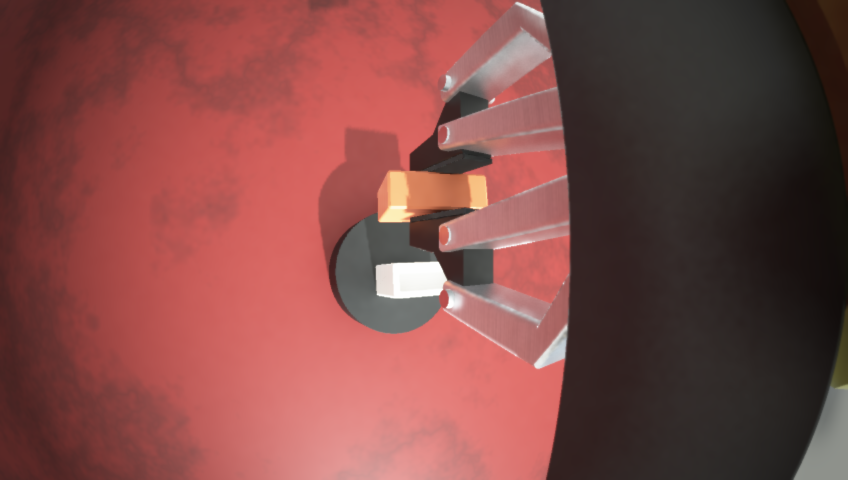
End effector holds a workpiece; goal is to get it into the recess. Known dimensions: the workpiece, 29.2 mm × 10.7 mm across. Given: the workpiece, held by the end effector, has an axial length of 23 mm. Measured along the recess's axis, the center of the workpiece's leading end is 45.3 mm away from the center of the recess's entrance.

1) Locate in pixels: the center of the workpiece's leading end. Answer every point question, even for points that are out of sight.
(419, 206)

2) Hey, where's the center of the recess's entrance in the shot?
(426, 279)

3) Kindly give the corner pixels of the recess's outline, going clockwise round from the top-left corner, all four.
(398, 268), (451, 266), (452, 288), (399, 292)

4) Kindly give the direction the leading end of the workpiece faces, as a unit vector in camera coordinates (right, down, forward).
[-0.28, 0.10, 0.96]

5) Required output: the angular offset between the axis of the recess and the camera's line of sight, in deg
27°

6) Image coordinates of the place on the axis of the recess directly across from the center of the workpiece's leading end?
(481, 279)

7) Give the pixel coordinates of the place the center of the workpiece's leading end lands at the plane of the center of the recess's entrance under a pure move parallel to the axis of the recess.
(378, 225)

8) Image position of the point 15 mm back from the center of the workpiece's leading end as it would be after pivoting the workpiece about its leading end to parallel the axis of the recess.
(441, 196)

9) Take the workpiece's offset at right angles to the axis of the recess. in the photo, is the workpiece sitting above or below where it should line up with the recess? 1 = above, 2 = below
1

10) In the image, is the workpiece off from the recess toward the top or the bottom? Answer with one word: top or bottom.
top

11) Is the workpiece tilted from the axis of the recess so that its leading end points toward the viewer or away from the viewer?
Away

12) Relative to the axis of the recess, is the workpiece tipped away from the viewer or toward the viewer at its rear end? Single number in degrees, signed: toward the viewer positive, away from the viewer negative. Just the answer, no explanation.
12

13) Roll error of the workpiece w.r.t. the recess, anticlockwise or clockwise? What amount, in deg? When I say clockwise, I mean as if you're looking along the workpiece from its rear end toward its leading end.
0°

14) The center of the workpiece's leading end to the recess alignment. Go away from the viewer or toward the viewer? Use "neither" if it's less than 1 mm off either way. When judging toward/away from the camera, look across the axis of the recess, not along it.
Away

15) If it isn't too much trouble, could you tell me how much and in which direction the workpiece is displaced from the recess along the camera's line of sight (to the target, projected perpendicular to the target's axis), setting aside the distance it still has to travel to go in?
20.6 mm toward the camera

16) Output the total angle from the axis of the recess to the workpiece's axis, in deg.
12°
